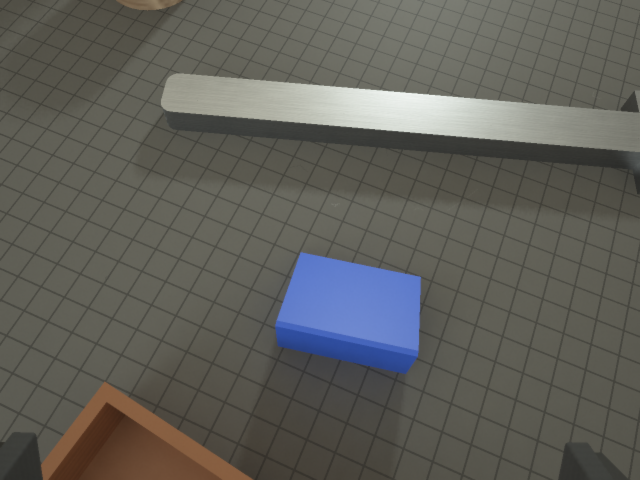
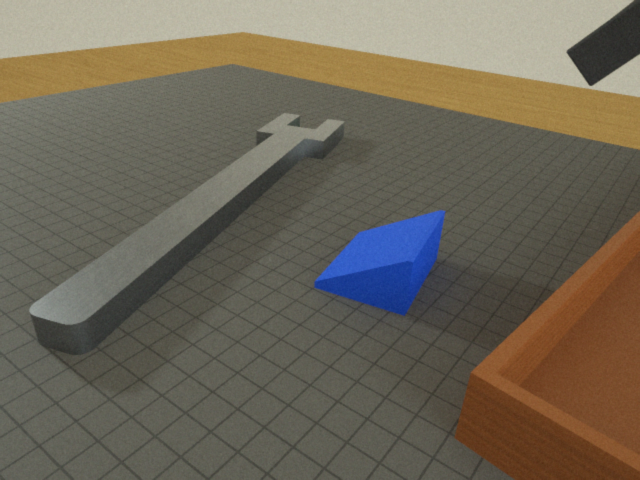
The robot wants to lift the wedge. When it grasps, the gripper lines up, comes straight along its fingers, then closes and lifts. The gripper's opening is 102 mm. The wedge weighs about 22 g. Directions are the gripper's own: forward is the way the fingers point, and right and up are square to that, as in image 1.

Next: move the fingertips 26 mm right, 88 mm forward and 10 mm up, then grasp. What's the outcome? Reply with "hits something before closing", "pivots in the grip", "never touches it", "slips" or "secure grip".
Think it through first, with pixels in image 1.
Open fingertips: (234, 263) and (533, 270)
Their height above the table: 27 mm
Way in: clear.
Between the pads: nothing. They close 7 mm to the side of it.
Answer: never touches it

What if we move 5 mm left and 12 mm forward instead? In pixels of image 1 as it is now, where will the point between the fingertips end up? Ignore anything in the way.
(278, 432)

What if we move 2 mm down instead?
(302, 477)

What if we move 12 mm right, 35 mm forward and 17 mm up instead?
(353, 317)

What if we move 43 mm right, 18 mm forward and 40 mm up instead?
(514, 256)

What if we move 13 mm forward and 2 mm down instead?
(303, 437)
